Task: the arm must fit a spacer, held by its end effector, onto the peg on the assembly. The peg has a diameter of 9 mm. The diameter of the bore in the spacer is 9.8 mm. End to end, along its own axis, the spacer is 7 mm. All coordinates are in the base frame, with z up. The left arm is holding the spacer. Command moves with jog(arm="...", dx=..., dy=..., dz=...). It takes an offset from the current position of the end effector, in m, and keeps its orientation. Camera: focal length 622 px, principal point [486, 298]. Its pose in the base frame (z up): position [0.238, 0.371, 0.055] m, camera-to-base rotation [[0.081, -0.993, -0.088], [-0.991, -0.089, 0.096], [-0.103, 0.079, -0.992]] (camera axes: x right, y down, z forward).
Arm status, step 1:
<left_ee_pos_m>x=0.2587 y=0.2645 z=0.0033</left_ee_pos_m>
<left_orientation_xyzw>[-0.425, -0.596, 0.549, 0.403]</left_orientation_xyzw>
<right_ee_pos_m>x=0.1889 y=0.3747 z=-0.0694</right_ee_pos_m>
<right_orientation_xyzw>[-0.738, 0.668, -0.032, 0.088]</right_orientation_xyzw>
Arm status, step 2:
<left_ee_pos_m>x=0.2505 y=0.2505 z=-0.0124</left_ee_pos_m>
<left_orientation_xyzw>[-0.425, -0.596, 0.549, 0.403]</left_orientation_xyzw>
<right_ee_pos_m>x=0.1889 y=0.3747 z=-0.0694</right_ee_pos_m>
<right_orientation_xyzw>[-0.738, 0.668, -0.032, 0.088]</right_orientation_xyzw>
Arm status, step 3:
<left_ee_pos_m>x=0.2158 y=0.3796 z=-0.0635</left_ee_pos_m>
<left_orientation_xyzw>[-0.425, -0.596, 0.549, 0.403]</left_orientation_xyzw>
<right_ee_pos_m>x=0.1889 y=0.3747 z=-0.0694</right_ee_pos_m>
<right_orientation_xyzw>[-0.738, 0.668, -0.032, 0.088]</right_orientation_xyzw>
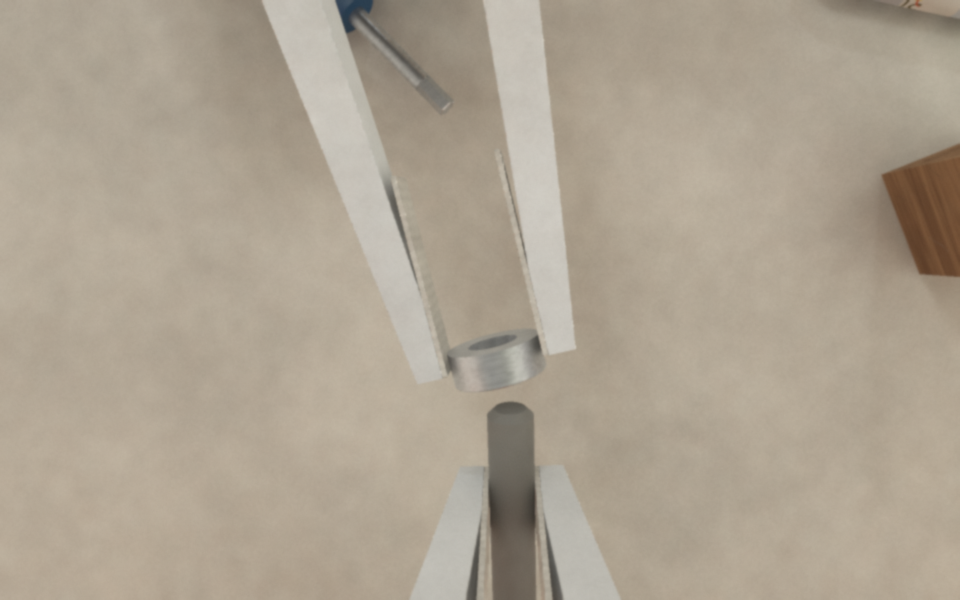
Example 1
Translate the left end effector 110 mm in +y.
jog(arm="left", dx=0.0000, dy=0.1100, dz=0.0000)

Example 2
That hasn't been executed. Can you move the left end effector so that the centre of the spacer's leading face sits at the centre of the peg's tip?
jog(arm="left", dx=-0.0053, dy=-0.0024, dz=0.0030)

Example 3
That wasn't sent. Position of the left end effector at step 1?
x=0.2587 y=0.2645 z=0.0033

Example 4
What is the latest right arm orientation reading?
[-0.738, 0.668, -0.032, 0.088]
